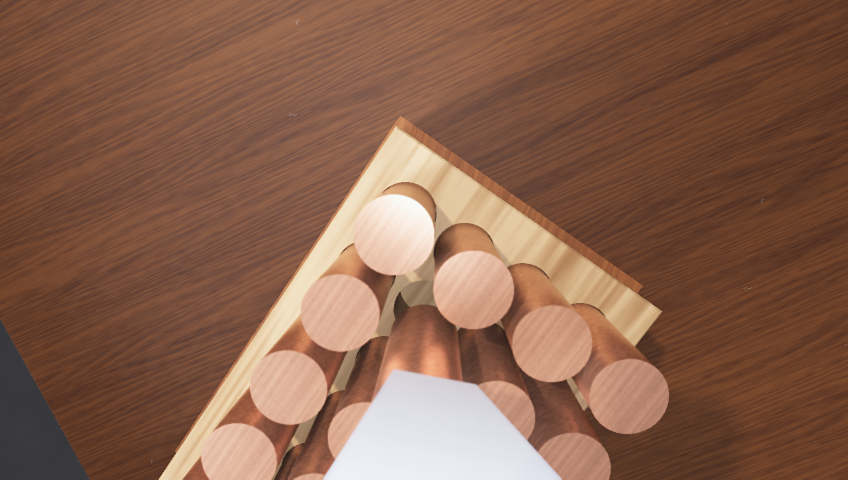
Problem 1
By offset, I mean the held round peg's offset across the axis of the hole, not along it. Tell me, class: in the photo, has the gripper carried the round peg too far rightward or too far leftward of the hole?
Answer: It has carried it too far rightward.
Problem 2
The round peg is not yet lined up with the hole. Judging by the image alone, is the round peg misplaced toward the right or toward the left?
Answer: Toward the right
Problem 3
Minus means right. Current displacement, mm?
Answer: -0.8 mm
